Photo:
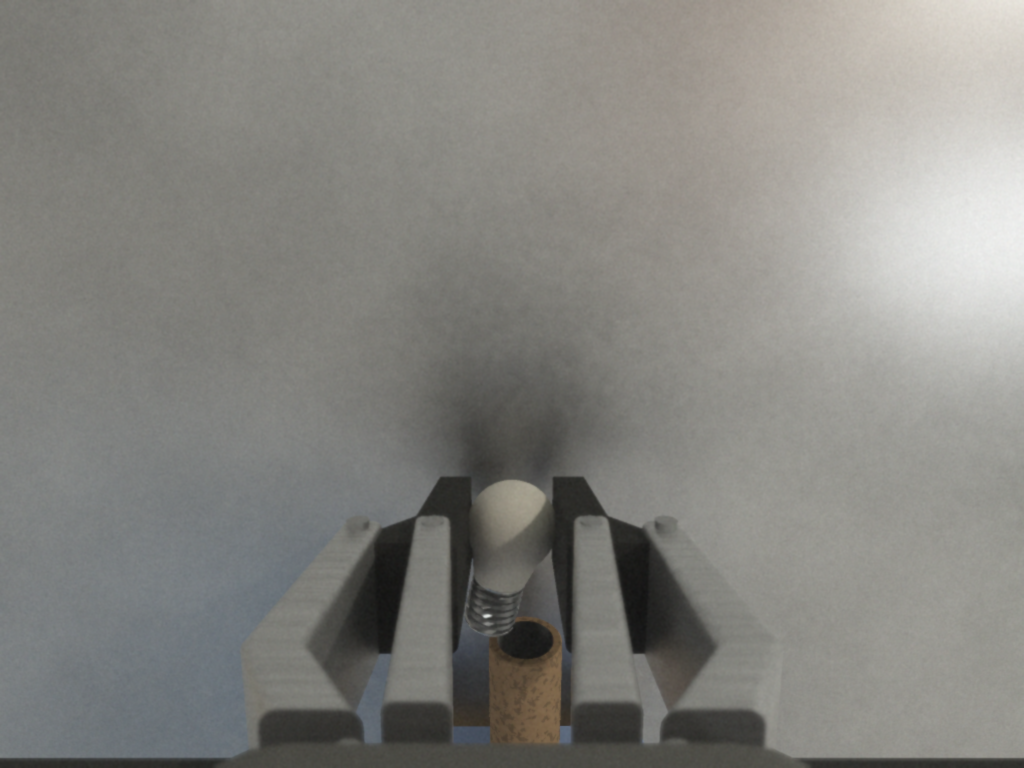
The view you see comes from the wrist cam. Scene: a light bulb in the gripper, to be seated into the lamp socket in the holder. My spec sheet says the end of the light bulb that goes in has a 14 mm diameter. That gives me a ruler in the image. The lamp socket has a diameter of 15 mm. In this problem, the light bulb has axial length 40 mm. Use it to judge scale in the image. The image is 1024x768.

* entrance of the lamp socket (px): (525,639)
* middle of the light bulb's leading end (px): (489,619)
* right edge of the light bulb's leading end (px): (513,623)
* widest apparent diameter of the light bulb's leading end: 50 px
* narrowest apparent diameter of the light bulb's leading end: 34 px
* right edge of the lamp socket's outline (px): (553,638)
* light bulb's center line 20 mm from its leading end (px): (504,555)
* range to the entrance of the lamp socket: 16.3 cm
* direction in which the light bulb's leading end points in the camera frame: [-0.21, 0.94, 0.27]
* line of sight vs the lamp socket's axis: 52°
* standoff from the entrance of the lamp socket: 5 mm
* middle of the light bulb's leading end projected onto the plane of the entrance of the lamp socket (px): (489,634)
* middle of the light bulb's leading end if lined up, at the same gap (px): (525,623)
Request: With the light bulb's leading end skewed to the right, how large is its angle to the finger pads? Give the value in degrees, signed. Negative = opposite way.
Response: -12
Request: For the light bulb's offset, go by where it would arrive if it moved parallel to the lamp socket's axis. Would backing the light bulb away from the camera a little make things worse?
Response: Yes
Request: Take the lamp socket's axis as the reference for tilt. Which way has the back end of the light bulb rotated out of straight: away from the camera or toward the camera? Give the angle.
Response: Toward the camera, 2°
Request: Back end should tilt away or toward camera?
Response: away
